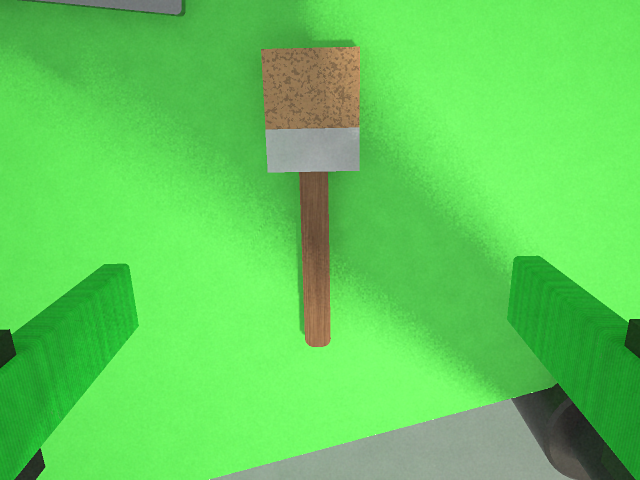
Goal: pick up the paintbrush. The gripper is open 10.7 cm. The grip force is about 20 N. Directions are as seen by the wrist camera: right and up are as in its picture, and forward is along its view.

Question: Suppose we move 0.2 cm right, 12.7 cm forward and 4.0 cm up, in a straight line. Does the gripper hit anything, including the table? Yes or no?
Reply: No

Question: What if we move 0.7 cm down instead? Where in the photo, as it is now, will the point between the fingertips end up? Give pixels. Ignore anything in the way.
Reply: (320, 313)

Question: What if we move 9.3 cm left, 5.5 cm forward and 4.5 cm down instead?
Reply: (93, 386)
